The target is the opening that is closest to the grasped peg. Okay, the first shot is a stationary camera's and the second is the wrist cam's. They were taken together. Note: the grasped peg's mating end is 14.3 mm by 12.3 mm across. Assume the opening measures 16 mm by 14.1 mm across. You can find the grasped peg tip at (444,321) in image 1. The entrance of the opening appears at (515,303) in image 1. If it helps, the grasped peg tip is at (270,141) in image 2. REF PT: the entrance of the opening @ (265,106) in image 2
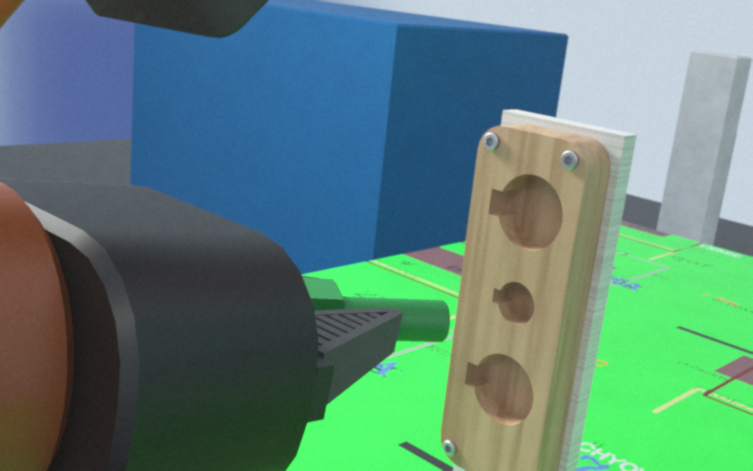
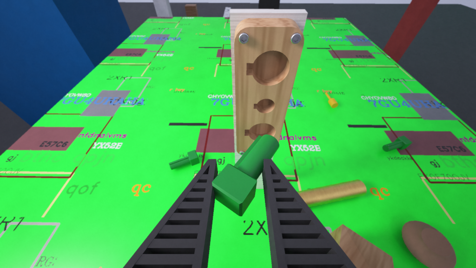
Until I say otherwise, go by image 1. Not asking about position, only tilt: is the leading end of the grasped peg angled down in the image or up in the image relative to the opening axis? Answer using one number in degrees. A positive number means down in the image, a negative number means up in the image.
18.0
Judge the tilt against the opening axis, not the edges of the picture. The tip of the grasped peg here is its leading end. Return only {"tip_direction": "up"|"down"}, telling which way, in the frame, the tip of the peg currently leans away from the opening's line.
{"tip_direction": "down"}
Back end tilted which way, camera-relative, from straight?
Away from the camera.
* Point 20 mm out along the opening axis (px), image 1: (477,315)
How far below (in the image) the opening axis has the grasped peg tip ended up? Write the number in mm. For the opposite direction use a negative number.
-1.3
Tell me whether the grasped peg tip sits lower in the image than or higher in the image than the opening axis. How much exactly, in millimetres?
1.3 mm higher
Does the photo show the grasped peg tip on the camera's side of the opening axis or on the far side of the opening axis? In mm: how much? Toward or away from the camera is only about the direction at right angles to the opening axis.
0.6 mm to the camera's side
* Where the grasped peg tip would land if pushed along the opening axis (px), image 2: (265,104)
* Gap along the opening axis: 35.9 mm
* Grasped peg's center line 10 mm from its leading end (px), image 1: (411,320)
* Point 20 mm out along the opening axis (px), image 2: (268,125)
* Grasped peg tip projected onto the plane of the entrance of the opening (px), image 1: (515,299)
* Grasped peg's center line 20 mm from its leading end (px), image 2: (254,163)
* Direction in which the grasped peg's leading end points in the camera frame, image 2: [0.56, -0.61, 0.56]
